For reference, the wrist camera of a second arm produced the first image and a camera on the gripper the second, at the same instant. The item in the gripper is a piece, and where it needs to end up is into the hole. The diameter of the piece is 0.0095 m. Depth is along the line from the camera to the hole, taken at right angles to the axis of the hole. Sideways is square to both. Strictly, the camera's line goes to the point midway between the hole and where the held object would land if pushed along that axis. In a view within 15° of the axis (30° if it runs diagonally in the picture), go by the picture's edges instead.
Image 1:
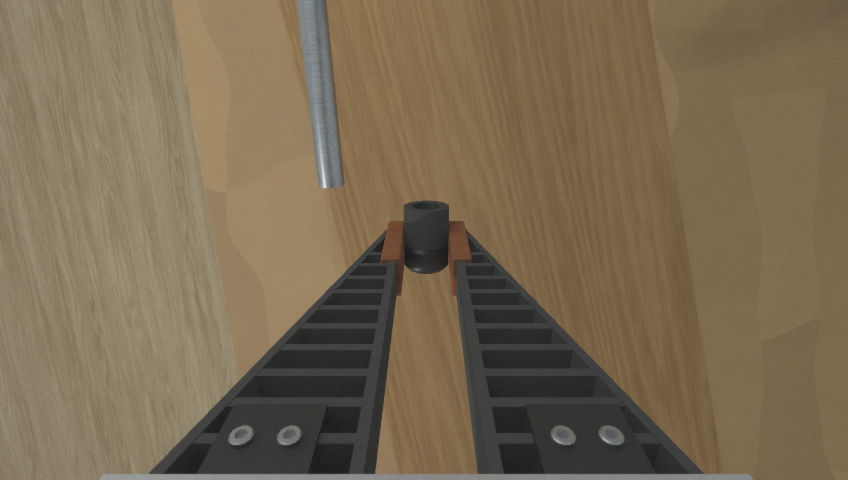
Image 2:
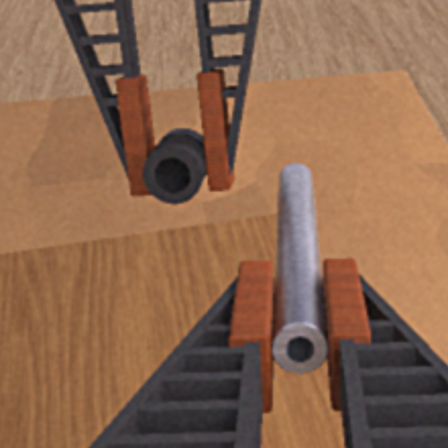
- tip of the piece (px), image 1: [331, 185]
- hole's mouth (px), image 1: [426, 205]
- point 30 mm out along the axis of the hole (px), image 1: [426, 120]
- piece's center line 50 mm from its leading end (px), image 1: [315, 33]
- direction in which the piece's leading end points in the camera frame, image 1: [0.04, 0.95, 0.32]
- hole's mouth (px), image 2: [172, 175]
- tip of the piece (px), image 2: [295, 180]
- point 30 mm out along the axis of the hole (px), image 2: [153, 208]
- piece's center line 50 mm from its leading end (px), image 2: [297, 244]
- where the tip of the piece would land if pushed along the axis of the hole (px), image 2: [296, 173]
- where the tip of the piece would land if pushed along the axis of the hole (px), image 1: [332, 204]
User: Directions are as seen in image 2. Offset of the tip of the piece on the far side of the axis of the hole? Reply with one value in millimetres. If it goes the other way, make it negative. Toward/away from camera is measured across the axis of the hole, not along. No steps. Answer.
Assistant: -13
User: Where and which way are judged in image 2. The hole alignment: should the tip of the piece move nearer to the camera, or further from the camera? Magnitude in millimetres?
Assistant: further, 13 mm
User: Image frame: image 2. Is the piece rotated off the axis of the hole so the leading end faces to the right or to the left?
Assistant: left
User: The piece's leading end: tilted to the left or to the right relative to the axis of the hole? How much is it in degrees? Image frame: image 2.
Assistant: left, 2°
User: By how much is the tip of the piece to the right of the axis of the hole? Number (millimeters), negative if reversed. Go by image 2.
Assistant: 32
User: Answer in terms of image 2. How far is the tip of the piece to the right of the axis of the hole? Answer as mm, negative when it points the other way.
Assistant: 32
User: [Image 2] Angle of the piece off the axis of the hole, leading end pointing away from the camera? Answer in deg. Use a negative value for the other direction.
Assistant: 1
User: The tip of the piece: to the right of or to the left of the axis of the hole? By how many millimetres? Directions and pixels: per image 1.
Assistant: left, 34 mm
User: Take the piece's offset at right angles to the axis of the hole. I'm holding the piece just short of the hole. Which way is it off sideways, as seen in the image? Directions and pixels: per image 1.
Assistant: Left.
